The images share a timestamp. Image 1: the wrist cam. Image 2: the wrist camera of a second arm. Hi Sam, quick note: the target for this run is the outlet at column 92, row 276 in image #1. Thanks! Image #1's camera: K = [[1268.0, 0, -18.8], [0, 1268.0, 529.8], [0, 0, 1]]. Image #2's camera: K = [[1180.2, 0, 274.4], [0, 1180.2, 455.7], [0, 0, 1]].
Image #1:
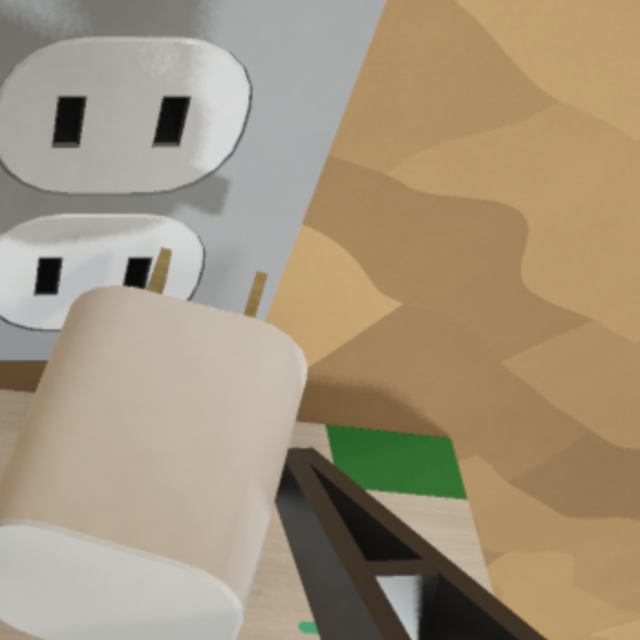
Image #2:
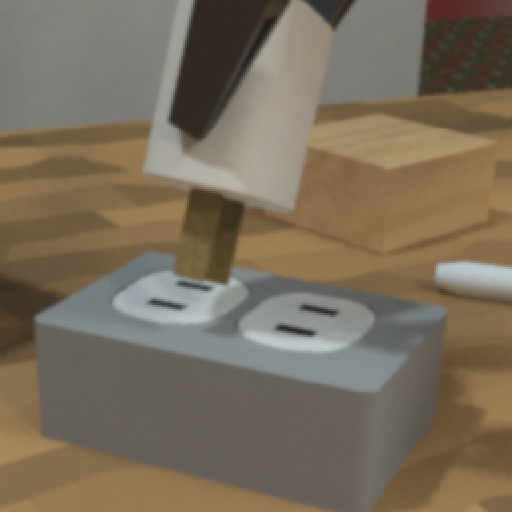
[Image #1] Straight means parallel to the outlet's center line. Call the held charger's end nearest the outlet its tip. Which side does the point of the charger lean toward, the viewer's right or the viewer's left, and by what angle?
The viewer's right, 20°
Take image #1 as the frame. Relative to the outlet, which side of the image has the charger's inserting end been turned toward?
Right
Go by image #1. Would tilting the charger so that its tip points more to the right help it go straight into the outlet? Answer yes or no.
no
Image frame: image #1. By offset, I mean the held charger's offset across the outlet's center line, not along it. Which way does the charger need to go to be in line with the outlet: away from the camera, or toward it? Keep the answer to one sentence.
It needs to go away from the camera.
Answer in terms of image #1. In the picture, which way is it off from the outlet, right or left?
right
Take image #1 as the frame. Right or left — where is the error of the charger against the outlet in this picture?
Right
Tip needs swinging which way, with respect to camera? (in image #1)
Toward the camera.
